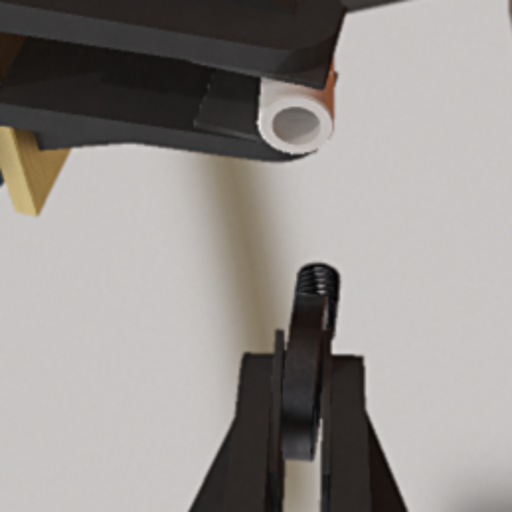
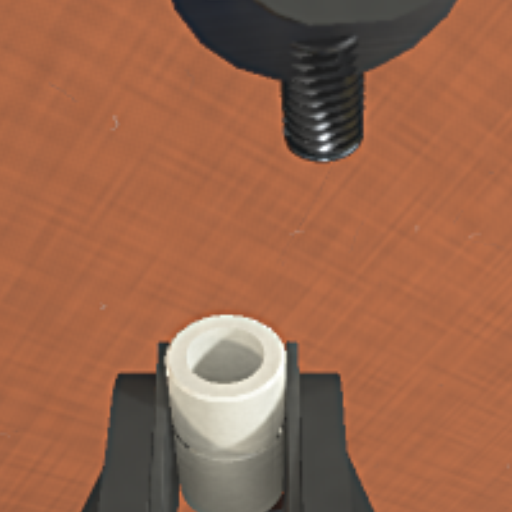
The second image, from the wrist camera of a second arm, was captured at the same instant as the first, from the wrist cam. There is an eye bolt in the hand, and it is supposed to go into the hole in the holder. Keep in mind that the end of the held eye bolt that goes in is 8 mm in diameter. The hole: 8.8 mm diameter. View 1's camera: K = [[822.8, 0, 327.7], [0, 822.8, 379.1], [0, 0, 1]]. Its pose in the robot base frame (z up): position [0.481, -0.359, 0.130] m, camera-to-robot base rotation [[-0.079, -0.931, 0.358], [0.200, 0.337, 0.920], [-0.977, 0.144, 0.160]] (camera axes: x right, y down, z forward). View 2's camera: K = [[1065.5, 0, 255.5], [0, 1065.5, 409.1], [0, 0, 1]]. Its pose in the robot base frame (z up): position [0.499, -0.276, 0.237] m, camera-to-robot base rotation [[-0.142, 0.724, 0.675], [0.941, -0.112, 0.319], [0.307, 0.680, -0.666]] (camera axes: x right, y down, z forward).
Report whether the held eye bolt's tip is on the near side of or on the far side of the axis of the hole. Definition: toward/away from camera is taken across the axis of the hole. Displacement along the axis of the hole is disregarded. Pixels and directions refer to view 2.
Far side
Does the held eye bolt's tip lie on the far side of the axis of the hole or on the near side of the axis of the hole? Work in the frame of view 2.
Far side
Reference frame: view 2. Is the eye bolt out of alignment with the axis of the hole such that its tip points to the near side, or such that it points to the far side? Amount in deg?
Far side, 5°
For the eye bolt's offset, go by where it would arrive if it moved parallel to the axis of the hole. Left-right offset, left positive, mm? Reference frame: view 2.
-10.4 mm
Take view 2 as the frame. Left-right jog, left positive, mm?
10.4 mm
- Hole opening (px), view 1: [296, 126]
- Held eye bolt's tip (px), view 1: [319, 276]
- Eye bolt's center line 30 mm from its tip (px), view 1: [300, 423]
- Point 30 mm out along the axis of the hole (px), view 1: [290, 259]
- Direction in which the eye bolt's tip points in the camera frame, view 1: [0.09, -0.82, 0.56]
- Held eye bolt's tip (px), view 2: [323, 137]
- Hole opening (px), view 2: [225, 354]
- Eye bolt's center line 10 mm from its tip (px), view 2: [321, 49]
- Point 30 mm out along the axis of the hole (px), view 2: [212, 126]
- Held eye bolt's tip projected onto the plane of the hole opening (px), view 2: [316, 319]
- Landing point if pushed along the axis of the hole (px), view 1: [321, 171]
